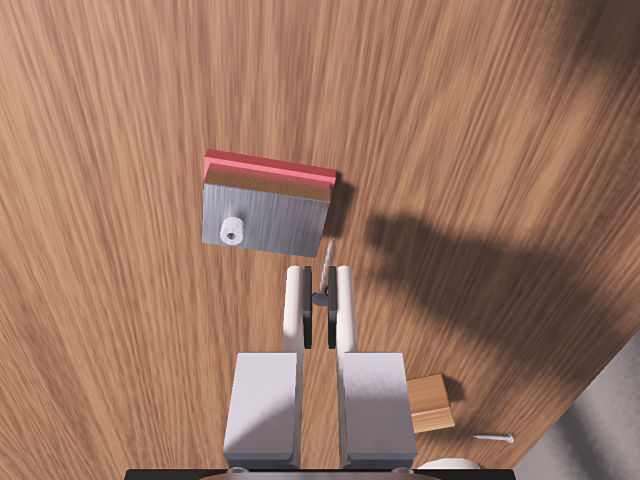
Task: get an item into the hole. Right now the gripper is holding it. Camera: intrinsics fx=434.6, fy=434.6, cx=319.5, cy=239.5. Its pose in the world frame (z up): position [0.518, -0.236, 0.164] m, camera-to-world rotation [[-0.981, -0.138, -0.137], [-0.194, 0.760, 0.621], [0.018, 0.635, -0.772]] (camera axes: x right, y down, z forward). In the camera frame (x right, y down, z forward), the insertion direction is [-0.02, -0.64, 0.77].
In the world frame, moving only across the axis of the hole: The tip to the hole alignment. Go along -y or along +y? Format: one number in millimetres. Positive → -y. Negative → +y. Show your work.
Move right ≈ -40.2 mm, along [-1.00, -0.08, 0.00]
Move farther from the camera ≈ 4.8 mm, along [-0.08, 1.00, 0.00]
y: -40.2 × -0.08 + 4.8 × 1.0 = 8.0 mm
=> -8.0

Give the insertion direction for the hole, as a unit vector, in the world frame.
[0.00, 0.00, -1.00]

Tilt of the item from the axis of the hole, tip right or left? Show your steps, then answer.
Tip at (333, 238)
30 mm back along its center line: (321, 296)
If it were straight, that would be at (337, 294)
The difference has a component of 14.9 px left
At about 2.9 px/mm, that's 14.9 / 2.9 = 5.1 mm
Its back end leans asin(5.1 / 30) = 10° that way, so its tip points right
=> right

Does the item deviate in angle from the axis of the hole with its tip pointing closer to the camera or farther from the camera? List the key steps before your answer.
If it were straight, the item would be seen about 39° from end-on
It's seen about 42° from end-on
Its back end leans 42 - 39 = 3° farther from the camera, so its tip points closer to the camera
=> closer

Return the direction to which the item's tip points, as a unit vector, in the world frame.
[-0.16, -0.08, -0.98]

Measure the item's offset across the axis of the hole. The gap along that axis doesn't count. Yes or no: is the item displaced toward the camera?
Yes

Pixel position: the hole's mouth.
(231, 236)

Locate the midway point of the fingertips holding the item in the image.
(320, 285)

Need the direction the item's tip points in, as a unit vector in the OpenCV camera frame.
[0.16, -0.66, 0.73]

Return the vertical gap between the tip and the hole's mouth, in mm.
2.4

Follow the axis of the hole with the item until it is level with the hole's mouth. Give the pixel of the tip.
(333, 234)
